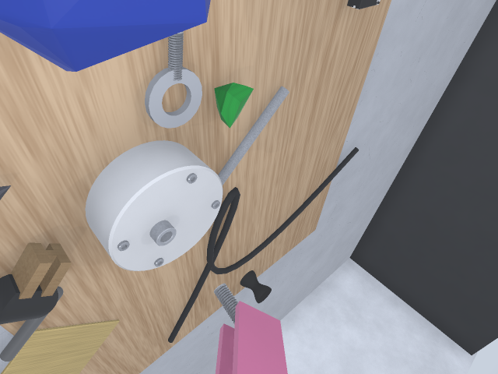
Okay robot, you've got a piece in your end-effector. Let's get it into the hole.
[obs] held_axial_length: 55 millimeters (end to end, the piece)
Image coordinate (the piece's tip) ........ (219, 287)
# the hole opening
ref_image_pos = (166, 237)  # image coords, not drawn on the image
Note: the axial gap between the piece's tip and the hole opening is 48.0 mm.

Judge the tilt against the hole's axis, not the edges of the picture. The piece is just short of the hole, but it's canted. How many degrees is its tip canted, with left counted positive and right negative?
-7°
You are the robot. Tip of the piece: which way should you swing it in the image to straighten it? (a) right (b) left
b
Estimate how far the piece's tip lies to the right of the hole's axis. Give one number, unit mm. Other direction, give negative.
3.7
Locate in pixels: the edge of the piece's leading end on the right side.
(225, 283)
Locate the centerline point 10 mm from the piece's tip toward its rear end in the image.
(230, 303)
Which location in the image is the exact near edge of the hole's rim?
(164, 234)
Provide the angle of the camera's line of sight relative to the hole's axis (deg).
56 deg
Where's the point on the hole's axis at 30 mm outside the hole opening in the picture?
(195, 270)
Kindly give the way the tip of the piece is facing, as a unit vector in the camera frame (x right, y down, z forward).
[-0.58, -0.67, 0.46]
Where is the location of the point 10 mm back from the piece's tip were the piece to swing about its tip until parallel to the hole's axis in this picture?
(231, 301)
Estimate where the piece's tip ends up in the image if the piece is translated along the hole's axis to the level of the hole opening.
(170, 231)
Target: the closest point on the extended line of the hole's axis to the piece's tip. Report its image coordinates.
(215, 293)
